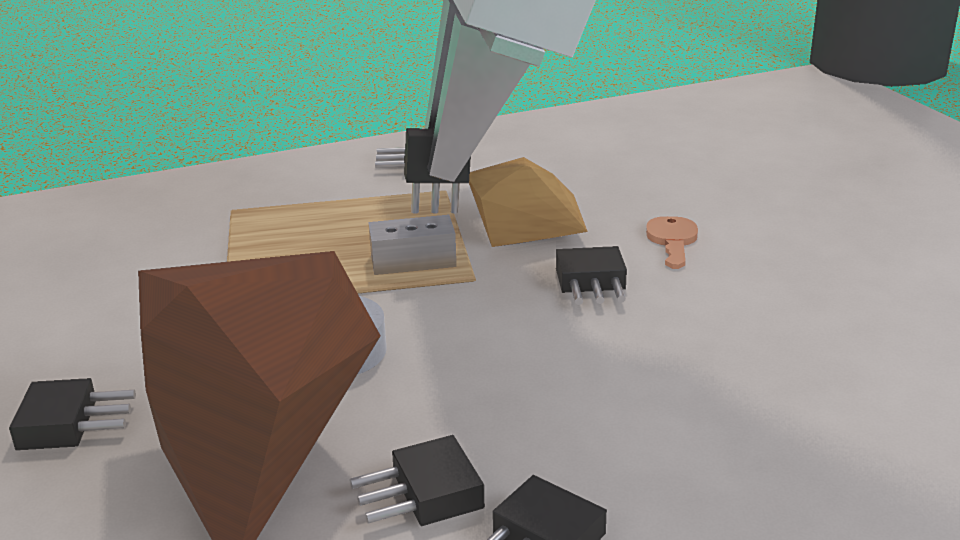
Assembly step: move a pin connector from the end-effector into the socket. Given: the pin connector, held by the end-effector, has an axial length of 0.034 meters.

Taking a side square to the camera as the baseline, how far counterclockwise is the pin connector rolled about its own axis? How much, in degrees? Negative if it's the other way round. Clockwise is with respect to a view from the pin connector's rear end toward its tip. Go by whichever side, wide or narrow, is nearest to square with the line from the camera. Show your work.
Across its tip, its midline runs from [411, 212] to [457, 211]
Square to the camera, that would run from [411, 210] to [457, 213]
So it's rolled about 9° counterclockwise
Final answer: 9

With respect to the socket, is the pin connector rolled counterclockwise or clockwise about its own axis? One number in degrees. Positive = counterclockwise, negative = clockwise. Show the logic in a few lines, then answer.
Across its tip, its midline runs from [411, 212] to [457, 211]
Matched to the socket, that would run from [411, 212] to [457, 211]
So it's rolled about 0°
Final answer: 0

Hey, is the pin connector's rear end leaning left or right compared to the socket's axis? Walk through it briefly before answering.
Tip at [434, 211]
10 mm back along its center line: [435, 189]
If it were straight, that would be at [433, 189]
The difference has a component of 2.4 px right
At about 2.5 px/mm, that's 2.4 / 2.5 = 1.0 mm
Its rear end leans asin(1.0 / 10) = 6° that way, so its tip points left
Final answer: Right

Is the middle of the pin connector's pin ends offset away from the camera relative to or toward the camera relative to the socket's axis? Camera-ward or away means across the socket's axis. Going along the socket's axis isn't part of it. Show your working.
Tip at [434, 211], socket at [411, 227]
Gap along the axis ≈ 2.1 mm
Pushed straight in, it lands at [434, 216]
Its miss has a component of 9.7 px away from the camera
Scale that way ≈ 1.11 px/mm
Offset = 9.7 / 1.11 = 8.7 mm
Final answer: Away

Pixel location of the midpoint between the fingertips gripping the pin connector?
[436, 167]

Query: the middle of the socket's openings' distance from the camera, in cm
43.6 cm

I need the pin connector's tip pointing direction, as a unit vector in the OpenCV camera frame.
[-0.07, 0.90, 0.44]

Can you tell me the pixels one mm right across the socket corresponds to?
2.5

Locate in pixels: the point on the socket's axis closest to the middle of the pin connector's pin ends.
[411, 222]

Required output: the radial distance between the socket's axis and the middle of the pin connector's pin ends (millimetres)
13.0
